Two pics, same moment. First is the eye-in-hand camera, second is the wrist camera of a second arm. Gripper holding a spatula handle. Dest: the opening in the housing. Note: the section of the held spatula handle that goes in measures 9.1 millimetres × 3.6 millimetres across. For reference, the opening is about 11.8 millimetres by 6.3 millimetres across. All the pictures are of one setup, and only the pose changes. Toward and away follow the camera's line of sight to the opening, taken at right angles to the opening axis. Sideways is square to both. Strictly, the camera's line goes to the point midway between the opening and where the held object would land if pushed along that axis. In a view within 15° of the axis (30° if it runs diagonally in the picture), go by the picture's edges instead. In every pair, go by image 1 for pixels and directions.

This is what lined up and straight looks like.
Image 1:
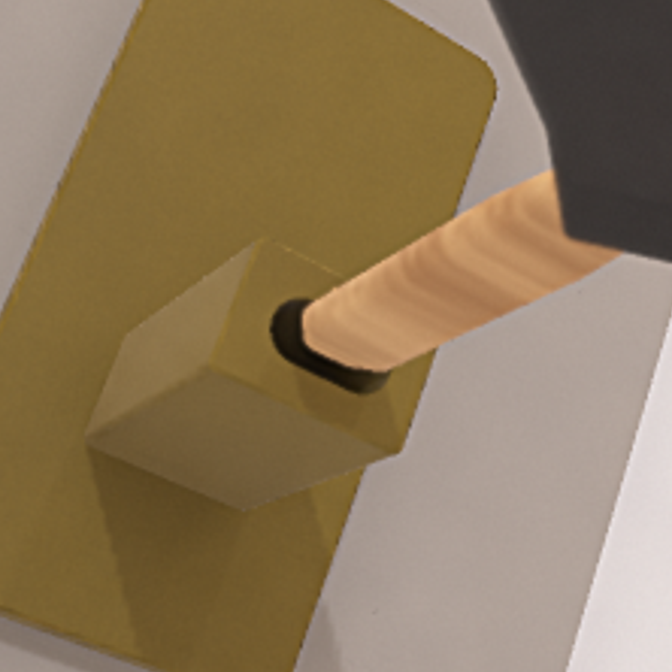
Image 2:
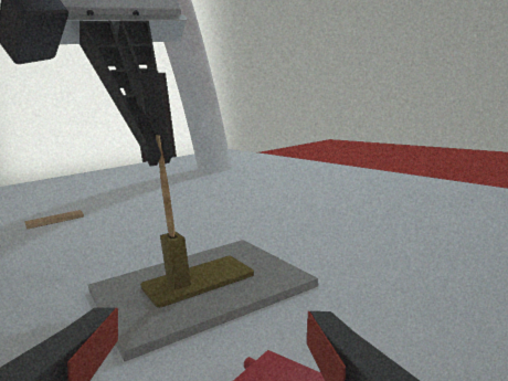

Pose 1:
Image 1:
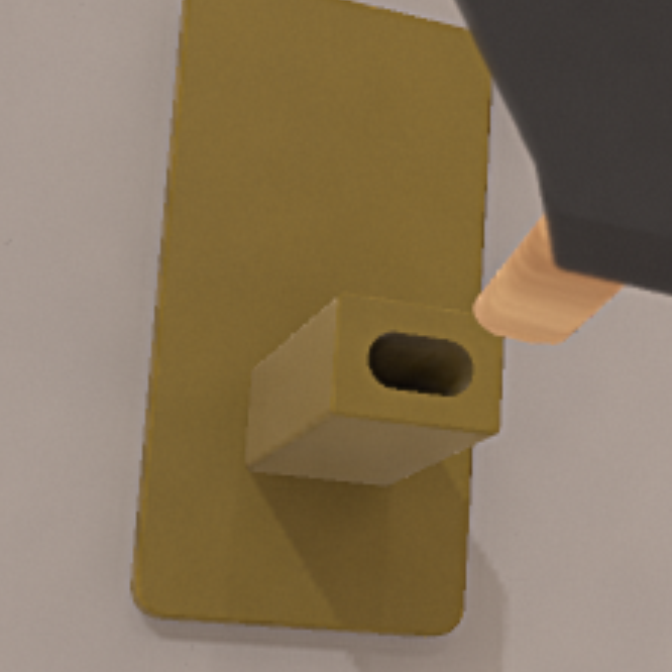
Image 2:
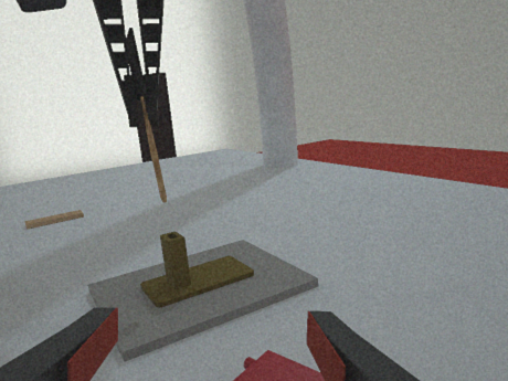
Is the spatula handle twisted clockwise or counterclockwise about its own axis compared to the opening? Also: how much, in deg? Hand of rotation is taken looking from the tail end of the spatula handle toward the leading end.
8° clockwise

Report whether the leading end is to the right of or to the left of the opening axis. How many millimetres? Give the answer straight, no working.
0.1 mm right

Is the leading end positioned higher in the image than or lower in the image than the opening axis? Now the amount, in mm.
2.0 mm lower

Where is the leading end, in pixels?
[514, 327]

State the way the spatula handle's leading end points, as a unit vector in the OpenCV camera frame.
[-0.32, 0.14, 0.94]

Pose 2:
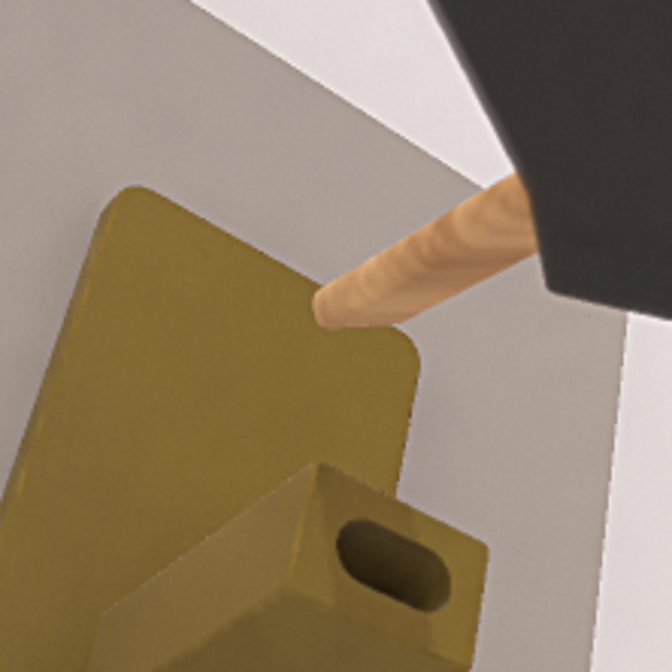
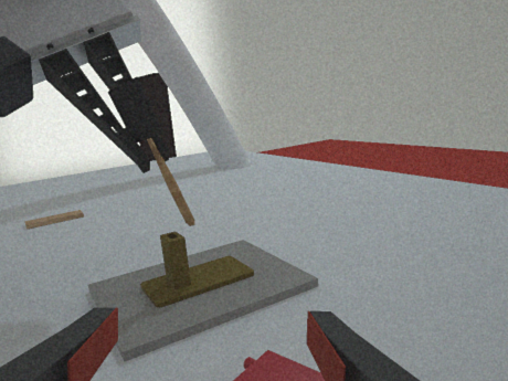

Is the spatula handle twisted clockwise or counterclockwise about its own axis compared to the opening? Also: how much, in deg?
29° counterclockwise

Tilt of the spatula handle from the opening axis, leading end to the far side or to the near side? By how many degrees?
17° to the far side

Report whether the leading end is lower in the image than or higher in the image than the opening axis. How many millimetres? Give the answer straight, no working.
20.1 mm higher

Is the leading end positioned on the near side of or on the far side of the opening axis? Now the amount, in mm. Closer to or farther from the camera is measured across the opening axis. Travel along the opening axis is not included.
11.9 mm to the far side

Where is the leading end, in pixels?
[344, 315]

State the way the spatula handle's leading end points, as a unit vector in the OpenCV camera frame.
[-0.57, 0.14, 0.81]
